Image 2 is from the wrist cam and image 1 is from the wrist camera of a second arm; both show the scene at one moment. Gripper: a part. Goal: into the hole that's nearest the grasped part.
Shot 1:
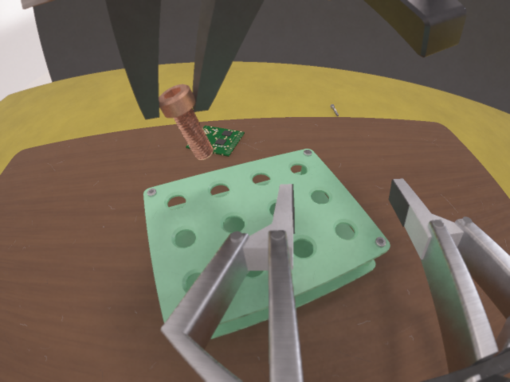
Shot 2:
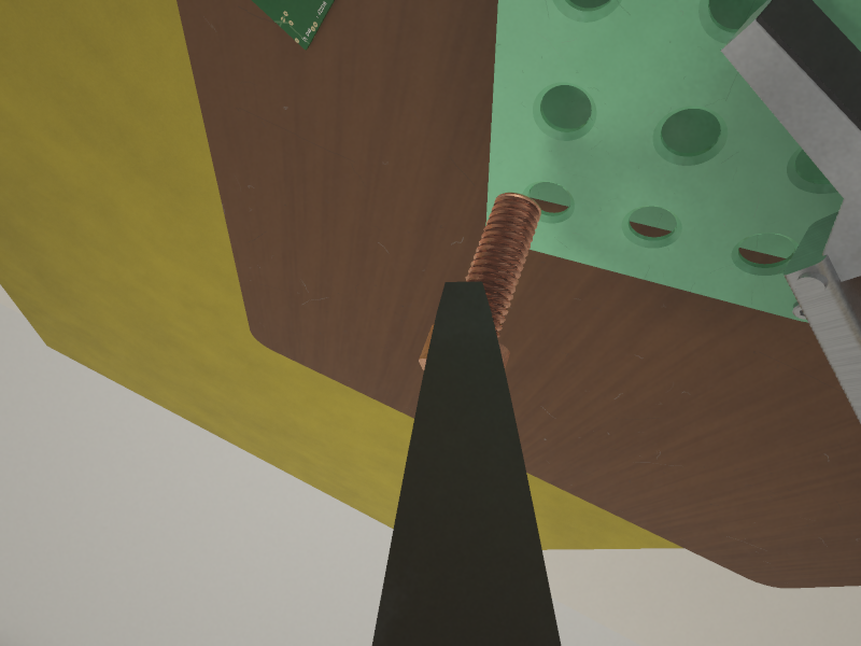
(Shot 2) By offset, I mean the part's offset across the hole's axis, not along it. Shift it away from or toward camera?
Toward
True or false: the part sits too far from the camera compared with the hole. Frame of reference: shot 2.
True
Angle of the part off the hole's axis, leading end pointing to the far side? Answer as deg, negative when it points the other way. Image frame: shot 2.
-16
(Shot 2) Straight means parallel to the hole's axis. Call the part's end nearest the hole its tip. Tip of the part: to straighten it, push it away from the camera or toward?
Away
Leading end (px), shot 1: (204, 153)
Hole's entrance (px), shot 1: (219, 188)
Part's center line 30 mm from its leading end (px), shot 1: (179, 107)
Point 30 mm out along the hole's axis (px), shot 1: (214, 146)
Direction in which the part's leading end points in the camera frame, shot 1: [0.23, 0.60, 0.77]
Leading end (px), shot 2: (518, 205)
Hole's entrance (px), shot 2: (563, 112)
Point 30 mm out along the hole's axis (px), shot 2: (523, 203)
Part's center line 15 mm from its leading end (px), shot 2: (495, 270)
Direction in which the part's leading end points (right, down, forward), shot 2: [0.34, -0.90, 0.26]
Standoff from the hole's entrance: 25.5 mm
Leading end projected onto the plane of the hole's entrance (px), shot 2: (552, 131)
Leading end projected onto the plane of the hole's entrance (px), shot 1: (210, 188)
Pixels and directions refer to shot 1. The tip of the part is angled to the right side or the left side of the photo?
It is angled to the right side.
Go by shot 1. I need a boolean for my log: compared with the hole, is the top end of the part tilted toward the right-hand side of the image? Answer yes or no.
no
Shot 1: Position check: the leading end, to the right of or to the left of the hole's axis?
Left
